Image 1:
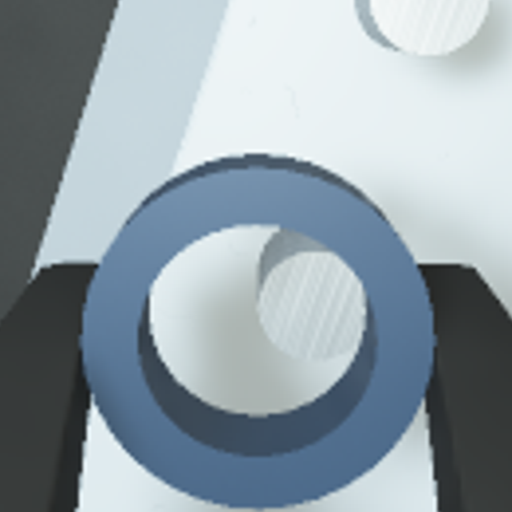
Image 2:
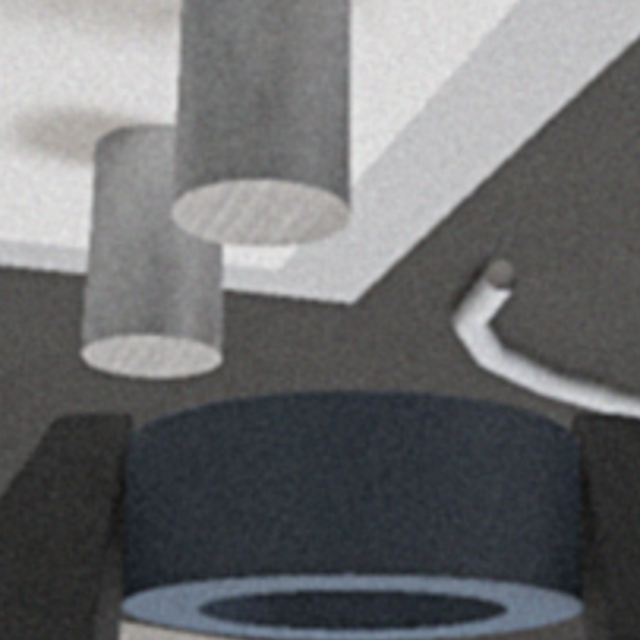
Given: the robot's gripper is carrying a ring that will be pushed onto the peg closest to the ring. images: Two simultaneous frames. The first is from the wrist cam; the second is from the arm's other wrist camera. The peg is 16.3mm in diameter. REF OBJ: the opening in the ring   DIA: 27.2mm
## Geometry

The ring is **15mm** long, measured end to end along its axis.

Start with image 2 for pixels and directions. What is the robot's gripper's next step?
Shift the ring 8.4 mm left and 4.1 mm towards the camera. Then guide it straight on.
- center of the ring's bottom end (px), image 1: (257, 312)
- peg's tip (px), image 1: (315, 306)
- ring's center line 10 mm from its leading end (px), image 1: (257, 332)
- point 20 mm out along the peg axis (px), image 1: (322, 344)
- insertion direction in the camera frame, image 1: [0.02, -0.19, 0.98]
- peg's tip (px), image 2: (261, 215)
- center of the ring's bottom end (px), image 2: (352, 449)
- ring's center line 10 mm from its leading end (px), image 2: (352, 560)
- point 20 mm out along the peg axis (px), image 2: (257, 431)
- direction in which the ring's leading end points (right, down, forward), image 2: [0.01, -0.96, 0.27]
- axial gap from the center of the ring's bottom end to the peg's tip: 20.5 mm
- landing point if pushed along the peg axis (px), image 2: (352, 233)
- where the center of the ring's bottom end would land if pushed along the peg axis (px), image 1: (257, 277)
